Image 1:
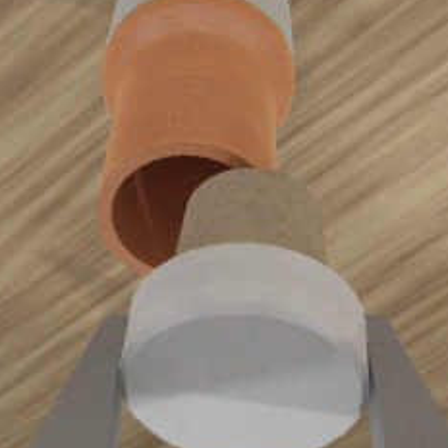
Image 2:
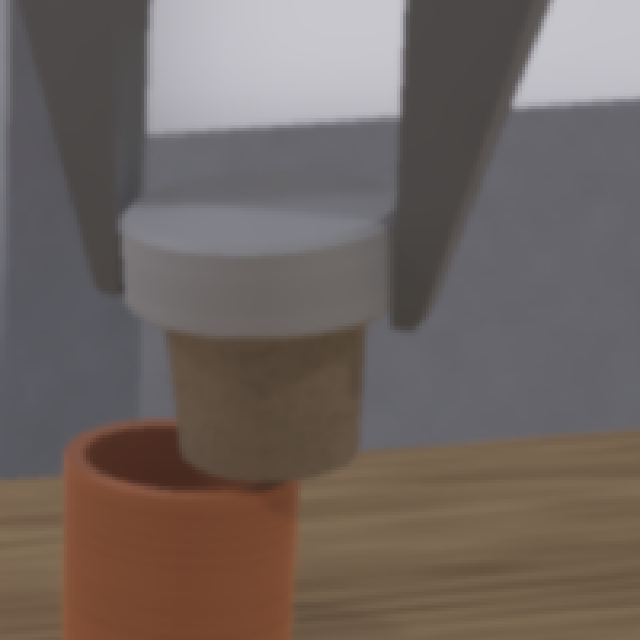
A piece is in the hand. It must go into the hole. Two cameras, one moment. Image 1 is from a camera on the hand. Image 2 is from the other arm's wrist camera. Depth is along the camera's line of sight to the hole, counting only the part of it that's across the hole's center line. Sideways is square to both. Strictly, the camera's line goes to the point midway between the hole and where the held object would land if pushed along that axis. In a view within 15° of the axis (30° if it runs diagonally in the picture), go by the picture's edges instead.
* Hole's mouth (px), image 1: (187, 217)
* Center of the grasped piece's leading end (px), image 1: (253, 219)
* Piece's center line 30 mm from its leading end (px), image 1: (244, 373)
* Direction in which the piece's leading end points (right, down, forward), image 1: [0.05, -0.58, 0.82]
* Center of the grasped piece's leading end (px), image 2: (268, 446)
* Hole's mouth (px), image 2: (180, 456)
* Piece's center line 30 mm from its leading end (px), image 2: (260, 229)
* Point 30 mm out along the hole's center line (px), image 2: (187, 241)
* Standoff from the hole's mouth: 3 mm
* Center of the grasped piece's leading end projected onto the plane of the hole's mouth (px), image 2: (267, 466)
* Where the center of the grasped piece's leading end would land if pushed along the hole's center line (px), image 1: (253, 208)

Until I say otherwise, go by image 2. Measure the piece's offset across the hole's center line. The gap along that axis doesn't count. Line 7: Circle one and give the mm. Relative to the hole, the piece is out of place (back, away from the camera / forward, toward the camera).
Forward, toward the camera, 2 mm

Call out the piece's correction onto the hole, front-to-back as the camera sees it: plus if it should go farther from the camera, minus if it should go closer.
+2 mm

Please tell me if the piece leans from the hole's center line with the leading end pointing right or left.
Right

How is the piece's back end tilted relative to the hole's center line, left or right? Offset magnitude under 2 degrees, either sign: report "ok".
Left

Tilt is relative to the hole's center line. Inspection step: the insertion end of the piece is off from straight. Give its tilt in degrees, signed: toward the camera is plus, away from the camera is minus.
-4°

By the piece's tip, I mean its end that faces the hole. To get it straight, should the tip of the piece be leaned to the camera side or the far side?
Lean it 4° to the camera side.

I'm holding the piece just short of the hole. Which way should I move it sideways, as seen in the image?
Left.

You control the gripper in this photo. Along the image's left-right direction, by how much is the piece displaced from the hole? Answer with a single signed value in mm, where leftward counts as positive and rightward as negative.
-11 mm

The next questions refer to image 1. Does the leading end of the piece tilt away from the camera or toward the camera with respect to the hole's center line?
Toward

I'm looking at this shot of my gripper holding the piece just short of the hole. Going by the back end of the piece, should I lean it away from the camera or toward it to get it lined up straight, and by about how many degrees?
Toward the camera, 5°

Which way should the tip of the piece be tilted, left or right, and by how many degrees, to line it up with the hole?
Left, 3 degrees

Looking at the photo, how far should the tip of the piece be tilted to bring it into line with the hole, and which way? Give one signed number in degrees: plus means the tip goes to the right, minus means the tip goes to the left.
-3°
